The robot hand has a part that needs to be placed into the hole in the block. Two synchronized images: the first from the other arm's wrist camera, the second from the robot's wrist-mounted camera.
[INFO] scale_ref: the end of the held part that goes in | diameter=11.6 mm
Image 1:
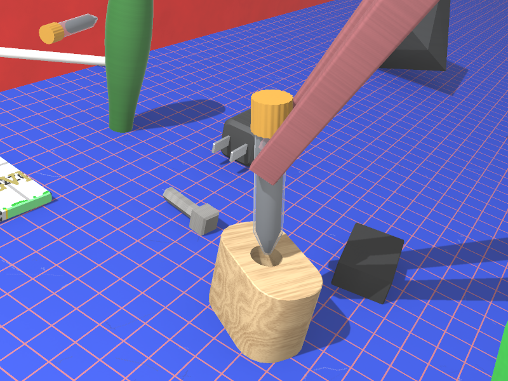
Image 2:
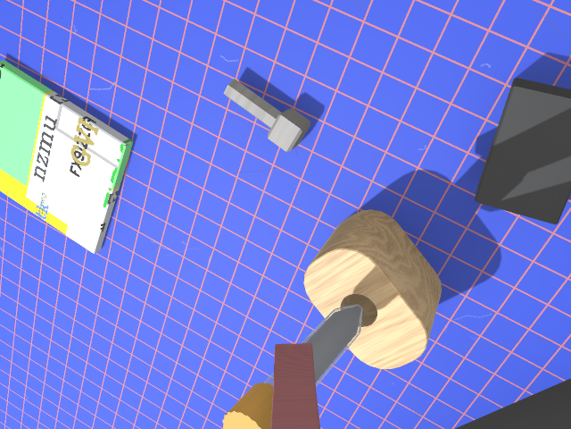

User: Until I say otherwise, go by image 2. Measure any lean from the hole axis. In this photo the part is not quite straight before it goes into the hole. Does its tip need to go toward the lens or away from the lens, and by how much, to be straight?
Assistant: Away from the lens, 4°
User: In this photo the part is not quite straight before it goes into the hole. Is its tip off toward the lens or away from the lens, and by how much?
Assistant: Toward the lens, 4°
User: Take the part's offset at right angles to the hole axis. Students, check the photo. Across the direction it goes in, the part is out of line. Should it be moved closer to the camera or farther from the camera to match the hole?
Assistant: Farther
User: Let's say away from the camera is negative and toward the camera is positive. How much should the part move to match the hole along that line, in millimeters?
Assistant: -1.3 mm
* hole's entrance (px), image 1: (266, 255)
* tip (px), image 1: (267, 253)
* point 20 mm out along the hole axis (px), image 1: (277, 215)
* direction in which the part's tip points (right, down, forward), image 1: [-0.01, 0.86, 0.50]
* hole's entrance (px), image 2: (358, 310)
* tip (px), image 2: (358, 307)
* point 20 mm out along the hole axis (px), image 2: (341, 344)
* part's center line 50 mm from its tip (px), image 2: (279, 396)
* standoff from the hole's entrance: 0.4 mm
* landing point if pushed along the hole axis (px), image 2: (359, 307)
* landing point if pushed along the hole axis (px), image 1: (267, 253)
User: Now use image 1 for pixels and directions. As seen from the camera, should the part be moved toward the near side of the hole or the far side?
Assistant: near
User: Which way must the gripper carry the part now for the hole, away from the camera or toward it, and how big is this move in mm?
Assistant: Toward the camera, 1.4 mm.
